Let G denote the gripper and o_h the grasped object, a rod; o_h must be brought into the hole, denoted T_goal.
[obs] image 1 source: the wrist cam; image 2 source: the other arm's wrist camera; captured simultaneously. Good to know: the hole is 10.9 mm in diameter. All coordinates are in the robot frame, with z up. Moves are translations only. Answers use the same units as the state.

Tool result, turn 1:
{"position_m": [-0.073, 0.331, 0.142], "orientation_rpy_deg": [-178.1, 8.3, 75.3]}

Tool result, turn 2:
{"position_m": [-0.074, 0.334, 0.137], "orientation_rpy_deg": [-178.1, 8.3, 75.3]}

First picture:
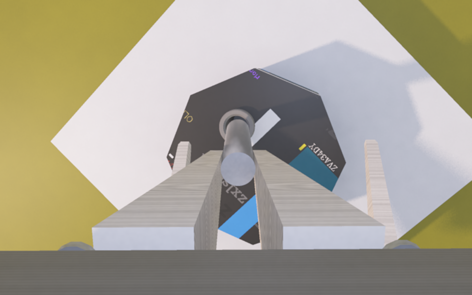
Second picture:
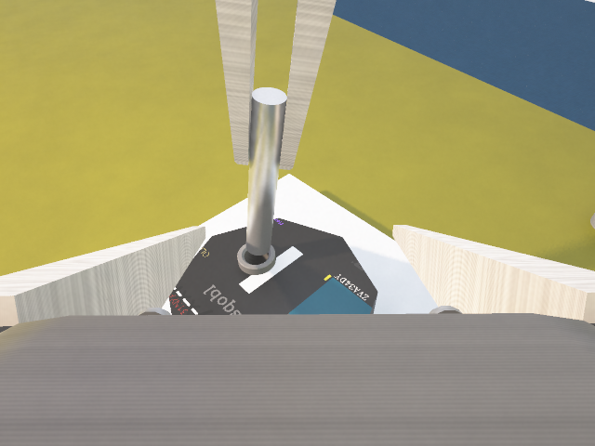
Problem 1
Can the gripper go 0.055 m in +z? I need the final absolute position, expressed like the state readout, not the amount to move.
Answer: [-0.074, 0.334, 0.192]
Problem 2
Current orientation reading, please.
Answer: [-178.1, 8.3, 75.3]
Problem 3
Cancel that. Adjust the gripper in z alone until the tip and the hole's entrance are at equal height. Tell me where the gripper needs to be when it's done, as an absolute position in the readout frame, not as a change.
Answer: [-0.074, 0.334, 0.131]
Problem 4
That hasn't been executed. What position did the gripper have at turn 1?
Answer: [-0.073, 0.331, 0.142]
